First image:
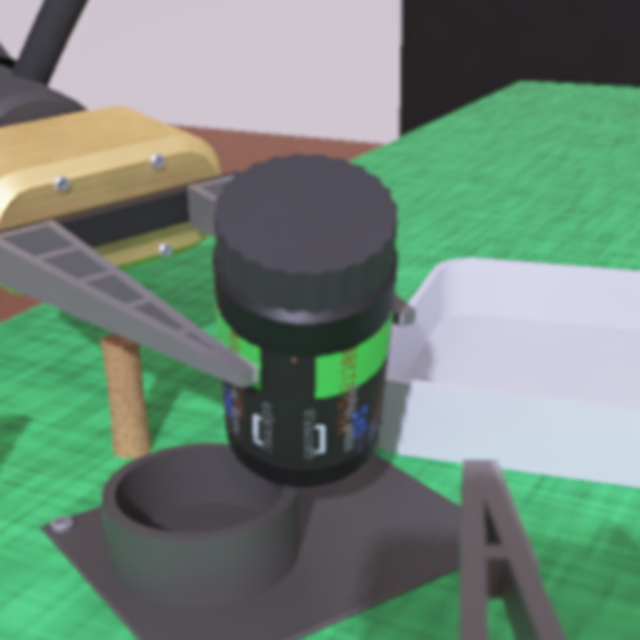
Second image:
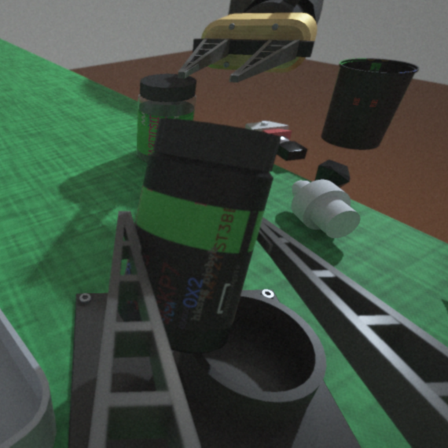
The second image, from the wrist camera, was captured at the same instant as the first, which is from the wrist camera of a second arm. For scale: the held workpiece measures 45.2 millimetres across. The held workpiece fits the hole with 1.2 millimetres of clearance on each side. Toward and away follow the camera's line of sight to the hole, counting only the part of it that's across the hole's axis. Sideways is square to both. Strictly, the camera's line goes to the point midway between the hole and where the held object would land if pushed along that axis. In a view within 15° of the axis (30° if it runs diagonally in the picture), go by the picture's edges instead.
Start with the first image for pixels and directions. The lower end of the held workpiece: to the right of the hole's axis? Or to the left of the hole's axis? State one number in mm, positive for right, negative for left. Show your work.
Leading end at [302, 428], hole at [199, 487]
Gap along the axis ≈ 8.6 mm
Pushed straight in, it lands at [303, 454]
Its miss has a component of 105.7 px right
Scale that way ≈ 3.47 px/mm
Offset = 105.7 / 3.47 = 30.5 mm
Final answer: +30.5

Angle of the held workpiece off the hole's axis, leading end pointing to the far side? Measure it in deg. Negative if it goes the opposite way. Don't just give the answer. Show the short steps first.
If it were straight, the held workpiece would be seen about 63° from end-on
It's seen about 39° from end-on
Its top leans 63 - 39 = 24° to the near side, so its leading end points to the far side
Final answer: +24

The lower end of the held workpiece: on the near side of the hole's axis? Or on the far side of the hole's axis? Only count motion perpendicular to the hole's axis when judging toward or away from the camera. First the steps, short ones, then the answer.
The first image: leading end at [302, 428], hole at [199, 487]
The second image: leading end at [170, 323], hole at [251, 337]
Let g be the gap along the axis, d the offset away from the first image's camera, and s the offset to the right in the first image
s ≈ 30.5 mm
In the first image it looks 14.5 mm out along the axis: 0.87 g + 0.49 d - 0.03 s = 14.5
In the second image it looks -7.2 mm out along the axis: 0.66 g - 0.75 d - 0.03 s = -7.2
Solving: g = 8.7 mm, d = 16.0 mm
Final answer: far side
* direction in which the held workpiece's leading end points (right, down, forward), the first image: [-0.01, 0.60, 0.80]
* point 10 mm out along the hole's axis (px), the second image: [256, 322]
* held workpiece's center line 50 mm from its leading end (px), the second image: [198, 207]
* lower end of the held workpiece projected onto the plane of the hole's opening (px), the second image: [168, 336]

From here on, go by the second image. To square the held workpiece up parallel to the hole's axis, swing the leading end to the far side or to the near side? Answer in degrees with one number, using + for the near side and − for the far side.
-24

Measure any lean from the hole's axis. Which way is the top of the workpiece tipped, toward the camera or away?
away

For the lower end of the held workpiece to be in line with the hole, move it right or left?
right
